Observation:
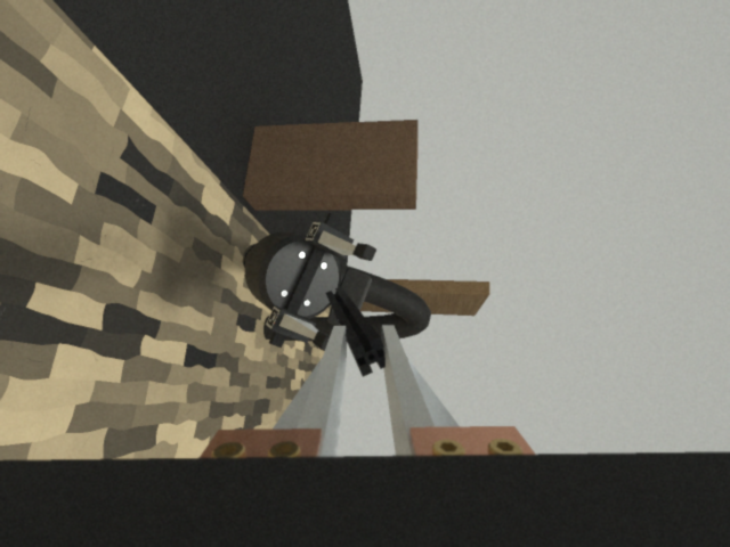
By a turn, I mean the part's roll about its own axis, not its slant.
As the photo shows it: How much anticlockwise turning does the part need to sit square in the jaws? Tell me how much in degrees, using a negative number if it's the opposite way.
-20

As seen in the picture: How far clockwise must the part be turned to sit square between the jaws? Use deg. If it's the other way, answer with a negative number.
20

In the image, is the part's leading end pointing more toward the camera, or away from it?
away

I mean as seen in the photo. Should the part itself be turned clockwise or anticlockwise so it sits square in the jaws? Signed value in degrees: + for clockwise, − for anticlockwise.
20
